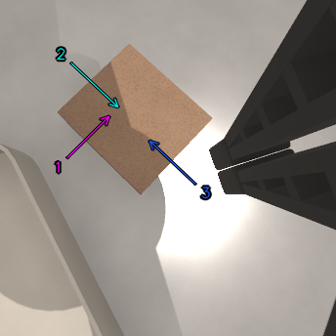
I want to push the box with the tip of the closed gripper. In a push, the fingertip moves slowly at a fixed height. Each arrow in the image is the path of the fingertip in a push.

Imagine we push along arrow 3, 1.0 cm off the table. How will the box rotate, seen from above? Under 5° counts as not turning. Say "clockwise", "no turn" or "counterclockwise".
no turn
